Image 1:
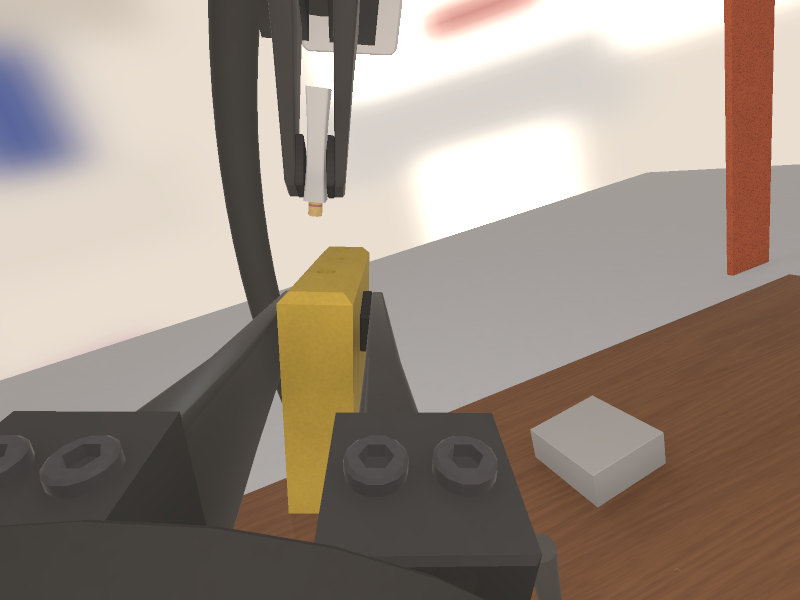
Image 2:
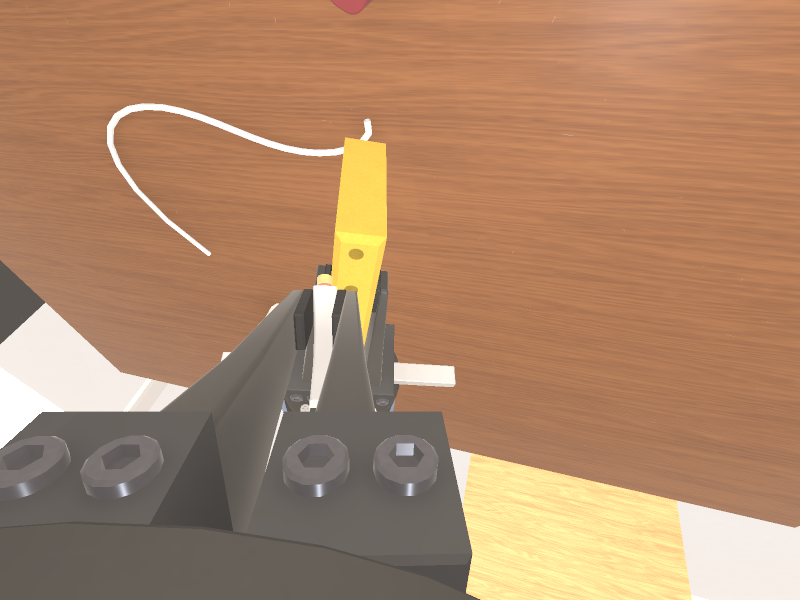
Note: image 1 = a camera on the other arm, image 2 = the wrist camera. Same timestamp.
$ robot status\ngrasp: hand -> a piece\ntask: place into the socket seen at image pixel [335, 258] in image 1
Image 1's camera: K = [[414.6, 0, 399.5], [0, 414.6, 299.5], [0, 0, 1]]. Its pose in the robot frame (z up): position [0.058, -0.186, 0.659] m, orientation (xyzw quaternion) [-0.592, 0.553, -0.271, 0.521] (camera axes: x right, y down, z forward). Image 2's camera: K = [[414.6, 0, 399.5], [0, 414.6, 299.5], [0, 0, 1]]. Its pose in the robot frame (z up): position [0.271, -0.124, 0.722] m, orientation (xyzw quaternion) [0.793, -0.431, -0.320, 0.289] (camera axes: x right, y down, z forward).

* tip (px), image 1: (315,215)
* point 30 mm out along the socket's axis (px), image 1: (333,145)
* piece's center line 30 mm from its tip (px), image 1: (318,110)
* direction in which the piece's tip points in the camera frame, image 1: [-0.11, 0.90, 0.41]
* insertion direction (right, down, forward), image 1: [-0.03, 0.96, 0.29]
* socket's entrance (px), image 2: (351,290)
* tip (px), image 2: (324,278)
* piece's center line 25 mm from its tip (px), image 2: (323,361)
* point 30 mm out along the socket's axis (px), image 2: (346,370)
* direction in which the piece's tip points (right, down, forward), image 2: [-0.08, -0.86, 0.51]
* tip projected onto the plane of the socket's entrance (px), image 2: (328,251)
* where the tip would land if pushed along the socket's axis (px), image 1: (316,248)
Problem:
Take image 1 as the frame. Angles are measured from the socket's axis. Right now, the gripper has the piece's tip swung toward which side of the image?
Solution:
Left
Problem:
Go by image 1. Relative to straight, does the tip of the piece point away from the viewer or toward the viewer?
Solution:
away
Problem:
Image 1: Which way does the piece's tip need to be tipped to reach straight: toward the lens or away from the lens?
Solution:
Toward the lens, by 9°.
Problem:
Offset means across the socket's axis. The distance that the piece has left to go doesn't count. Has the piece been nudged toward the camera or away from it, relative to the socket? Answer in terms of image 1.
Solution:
Away from it
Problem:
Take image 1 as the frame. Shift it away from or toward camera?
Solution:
Toward
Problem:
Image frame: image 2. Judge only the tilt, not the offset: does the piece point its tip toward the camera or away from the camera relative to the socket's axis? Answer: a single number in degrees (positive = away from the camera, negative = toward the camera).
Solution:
-8
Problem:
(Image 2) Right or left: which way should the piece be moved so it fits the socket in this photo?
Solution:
right
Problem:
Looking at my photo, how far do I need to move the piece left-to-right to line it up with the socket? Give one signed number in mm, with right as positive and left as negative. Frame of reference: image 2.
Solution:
+8.1 mm
